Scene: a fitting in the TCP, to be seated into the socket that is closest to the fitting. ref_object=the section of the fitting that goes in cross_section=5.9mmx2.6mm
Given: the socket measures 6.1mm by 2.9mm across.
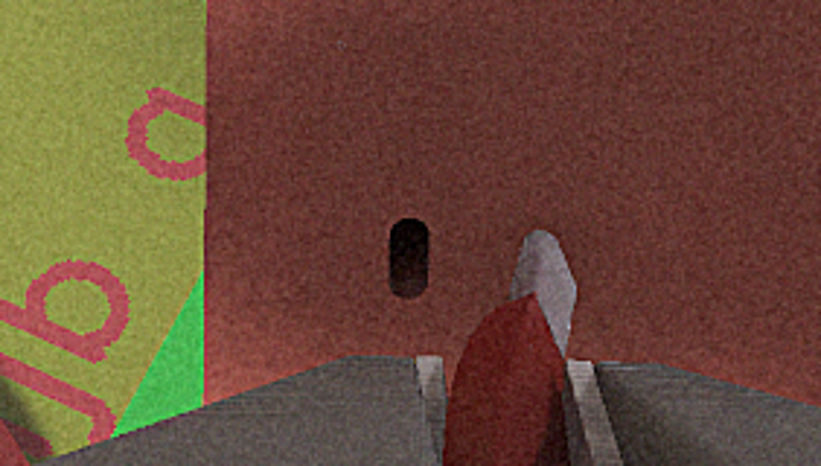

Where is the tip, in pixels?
(549, 267)

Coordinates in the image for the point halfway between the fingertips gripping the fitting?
(501, 400)

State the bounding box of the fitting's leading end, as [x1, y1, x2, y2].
[522, 229, 576, 304]

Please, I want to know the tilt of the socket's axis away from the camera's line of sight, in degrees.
20°

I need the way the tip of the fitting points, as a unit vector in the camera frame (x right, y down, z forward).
[0.18, -0.26, 0.95]

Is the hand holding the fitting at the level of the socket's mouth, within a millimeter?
Yes

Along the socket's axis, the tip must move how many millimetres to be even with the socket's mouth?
1 mm

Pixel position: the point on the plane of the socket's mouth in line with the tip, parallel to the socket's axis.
(548, 262)

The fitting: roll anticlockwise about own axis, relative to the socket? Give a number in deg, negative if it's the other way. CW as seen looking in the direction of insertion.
25

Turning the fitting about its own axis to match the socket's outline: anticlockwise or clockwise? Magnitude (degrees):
Clockwise, 25°

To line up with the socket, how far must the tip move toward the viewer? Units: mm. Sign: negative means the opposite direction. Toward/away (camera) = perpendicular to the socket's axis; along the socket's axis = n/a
2

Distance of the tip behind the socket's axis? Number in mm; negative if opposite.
2

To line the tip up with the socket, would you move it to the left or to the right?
Left

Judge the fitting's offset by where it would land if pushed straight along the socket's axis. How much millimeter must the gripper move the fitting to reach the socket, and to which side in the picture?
10 mm to the left

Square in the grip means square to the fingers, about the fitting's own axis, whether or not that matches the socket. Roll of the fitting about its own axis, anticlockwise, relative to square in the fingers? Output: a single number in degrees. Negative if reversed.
25
